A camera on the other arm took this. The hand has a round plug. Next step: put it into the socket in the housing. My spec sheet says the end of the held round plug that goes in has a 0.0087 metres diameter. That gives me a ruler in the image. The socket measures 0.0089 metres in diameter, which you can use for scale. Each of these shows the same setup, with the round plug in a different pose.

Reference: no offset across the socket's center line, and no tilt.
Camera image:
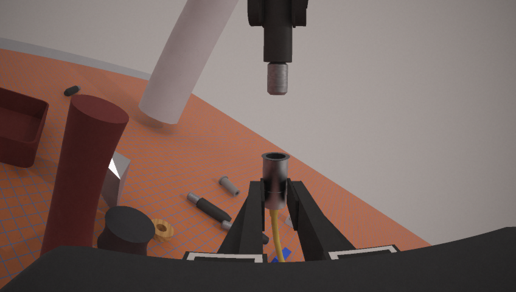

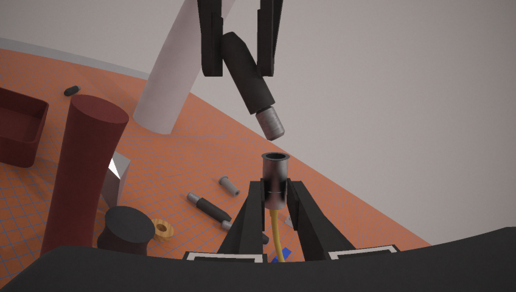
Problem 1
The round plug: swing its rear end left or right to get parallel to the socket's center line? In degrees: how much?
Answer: right, 27°
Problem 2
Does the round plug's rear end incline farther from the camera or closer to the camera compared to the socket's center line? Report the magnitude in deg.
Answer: farther, 9°
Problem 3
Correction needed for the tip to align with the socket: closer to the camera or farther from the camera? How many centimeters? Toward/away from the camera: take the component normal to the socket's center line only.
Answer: farther, 0.1 cm
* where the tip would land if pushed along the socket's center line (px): [276, 157]

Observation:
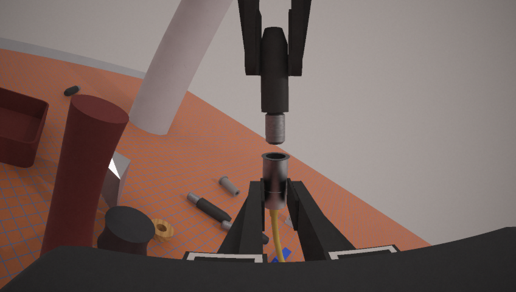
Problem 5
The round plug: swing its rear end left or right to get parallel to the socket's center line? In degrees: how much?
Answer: right, 2°
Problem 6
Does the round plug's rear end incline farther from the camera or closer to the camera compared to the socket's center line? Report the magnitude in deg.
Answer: farther, 3°
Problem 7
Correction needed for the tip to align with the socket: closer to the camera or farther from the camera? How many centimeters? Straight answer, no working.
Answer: closer, 0.1 cm
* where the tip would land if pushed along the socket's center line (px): [275, 155]

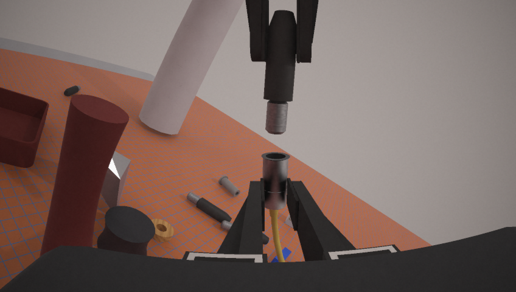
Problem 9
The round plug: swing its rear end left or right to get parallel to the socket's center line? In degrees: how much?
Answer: left, 3°
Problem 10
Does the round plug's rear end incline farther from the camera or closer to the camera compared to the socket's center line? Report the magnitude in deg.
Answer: 0°
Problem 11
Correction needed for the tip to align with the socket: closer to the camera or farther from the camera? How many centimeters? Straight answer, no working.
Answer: farther, 0.3 cm
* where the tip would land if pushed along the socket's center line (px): [274, 158]

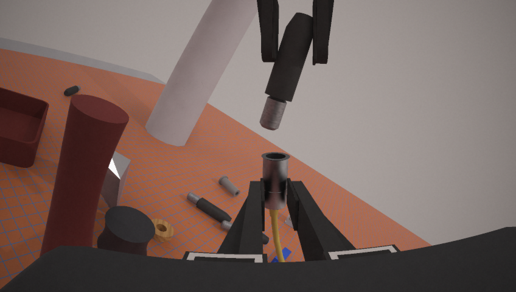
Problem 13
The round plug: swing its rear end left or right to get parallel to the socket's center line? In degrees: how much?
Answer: left, 17°
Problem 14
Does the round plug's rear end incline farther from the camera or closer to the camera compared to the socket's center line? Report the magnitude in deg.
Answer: closer, 2°
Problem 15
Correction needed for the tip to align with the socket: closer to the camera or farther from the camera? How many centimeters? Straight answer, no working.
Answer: 0.0 cm
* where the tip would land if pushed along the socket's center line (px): [267, 155]
